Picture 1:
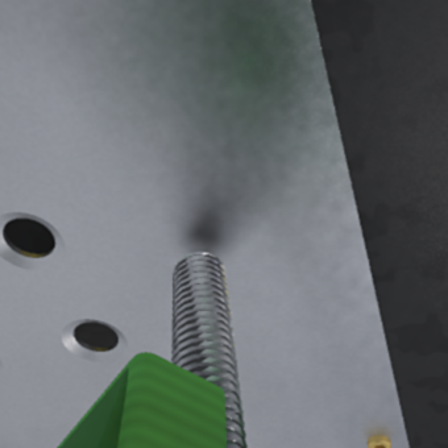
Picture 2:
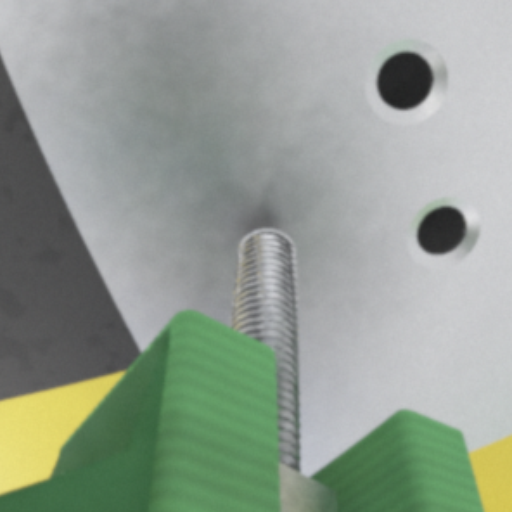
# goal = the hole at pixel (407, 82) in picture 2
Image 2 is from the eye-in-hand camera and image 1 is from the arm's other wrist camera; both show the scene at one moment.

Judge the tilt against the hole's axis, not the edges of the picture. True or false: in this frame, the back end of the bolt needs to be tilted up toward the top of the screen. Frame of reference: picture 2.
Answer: True
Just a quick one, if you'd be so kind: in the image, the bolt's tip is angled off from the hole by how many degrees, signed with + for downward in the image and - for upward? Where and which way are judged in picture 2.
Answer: -7°
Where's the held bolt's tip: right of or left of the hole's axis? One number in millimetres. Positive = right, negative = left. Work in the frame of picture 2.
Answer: -19
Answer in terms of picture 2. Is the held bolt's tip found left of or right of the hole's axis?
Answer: Left
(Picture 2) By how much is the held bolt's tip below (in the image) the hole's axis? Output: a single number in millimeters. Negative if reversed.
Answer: +22
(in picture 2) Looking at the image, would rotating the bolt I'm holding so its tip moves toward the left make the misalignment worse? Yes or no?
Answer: No
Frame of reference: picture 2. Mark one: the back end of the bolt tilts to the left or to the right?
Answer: left
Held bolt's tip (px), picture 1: [199, 272]
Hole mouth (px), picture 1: [94, 341]
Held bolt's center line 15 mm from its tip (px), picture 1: [203, 345]
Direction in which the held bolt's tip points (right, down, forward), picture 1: [-0.05, -0.51, 0.86]
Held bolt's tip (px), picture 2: [267, 251]
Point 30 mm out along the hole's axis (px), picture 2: [508, 153]
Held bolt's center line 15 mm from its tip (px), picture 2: [264, 324]
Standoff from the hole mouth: 3 mm
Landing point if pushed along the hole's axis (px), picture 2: [264, 239]
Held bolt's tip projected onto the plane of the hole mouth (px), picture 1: [201, 256]
